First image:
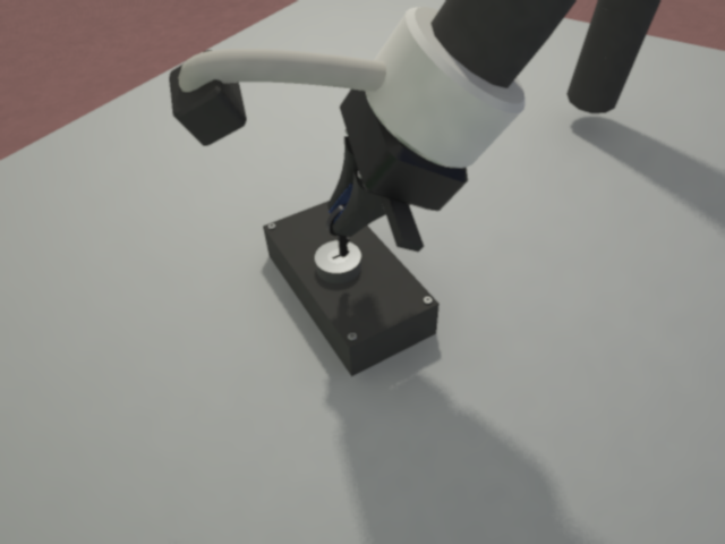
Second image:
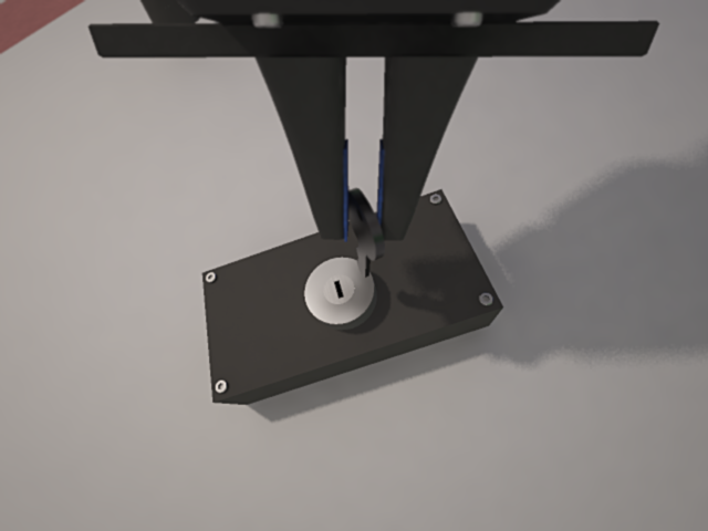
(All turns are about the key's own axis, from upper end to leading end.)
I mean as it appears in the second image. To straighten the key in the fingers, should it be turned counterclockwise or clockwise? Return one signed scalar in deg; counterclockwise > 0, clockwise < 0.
-27

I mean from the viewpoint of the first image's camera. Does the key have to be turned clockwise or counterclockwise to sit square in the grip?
Clockwise
